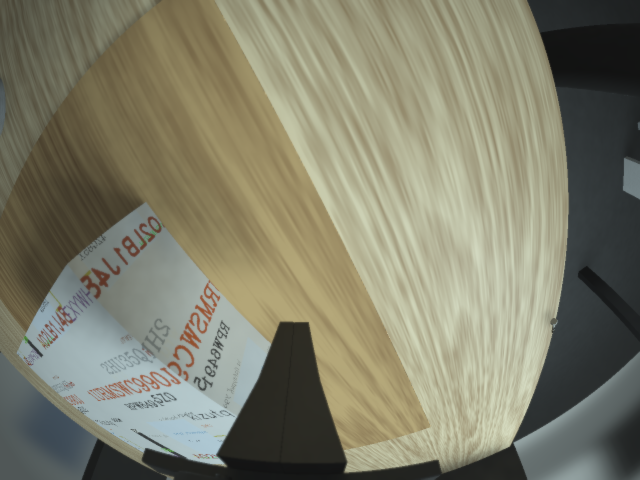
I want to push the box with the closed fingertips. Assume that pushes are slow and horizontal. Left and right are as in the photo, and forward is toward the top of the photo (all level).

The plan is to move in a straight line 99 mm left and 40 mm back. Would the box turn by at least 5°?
Yes
